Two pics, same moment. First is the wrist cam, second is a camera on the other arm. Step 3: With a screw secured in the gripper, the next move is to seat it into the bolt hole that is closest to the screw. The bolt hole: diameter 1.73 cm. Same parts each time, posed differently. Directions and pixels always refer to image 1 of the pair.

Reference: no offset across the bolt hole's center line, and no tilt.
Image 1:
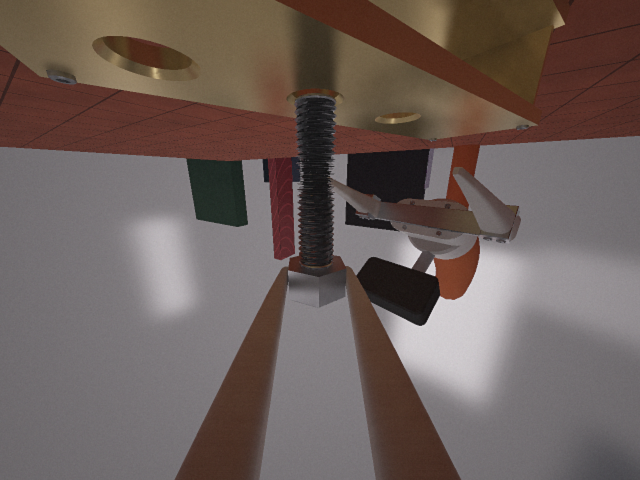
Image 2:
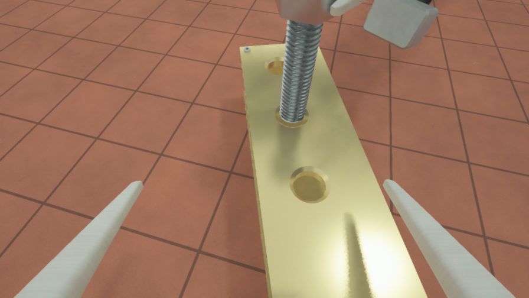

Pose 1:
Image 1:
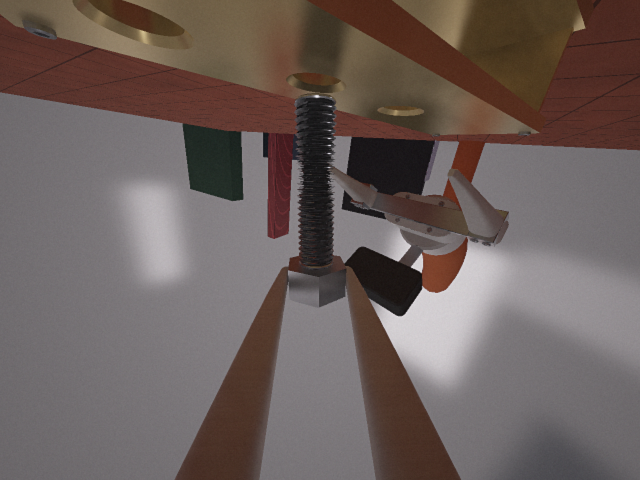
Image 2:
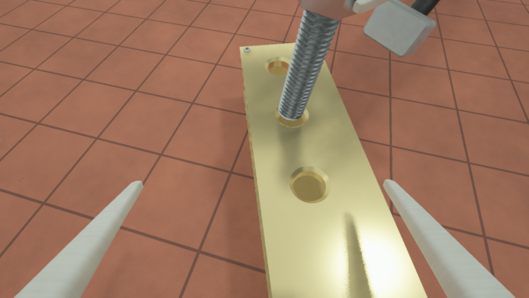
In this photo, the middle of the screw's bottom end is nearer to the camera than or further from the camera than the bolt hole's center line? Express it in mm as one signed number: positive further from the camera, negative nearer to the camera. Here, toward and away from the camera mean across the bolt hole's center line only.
2.1
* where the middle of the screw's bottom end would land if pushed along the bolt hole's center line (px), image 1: (316, 85)
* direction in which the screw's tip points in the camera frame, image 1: [0.00, -0.96, -0.29]

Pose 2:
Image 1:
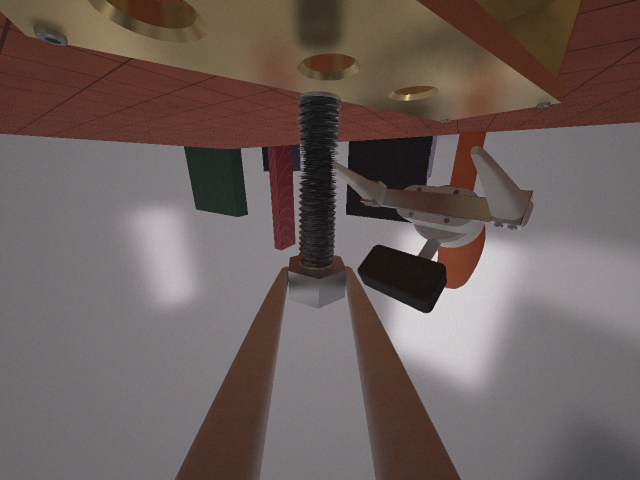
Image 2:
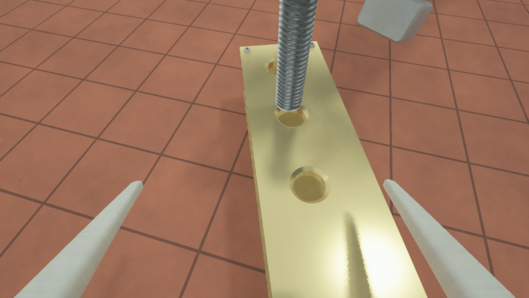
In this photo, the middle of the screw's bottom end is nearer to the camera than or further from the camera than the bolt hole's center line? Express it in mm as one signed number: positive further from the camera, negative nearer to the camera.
0.7
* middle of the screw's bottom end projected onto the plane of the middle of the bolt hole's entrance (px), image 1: (319, 70)
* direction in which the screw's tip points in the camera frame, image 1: [0.02, -0.94, -0.33]
